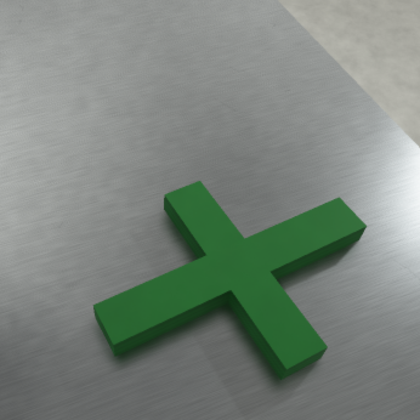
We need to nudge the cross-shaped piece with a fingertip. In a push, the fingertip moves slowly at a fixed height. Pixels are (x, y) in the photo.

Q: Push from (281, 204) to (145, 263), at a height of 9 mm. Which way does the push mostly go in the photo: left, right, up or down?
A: left

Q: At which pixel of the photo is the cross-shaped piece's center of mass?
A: (236, 270)

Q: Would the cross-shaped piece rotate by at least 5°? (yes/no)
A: yes
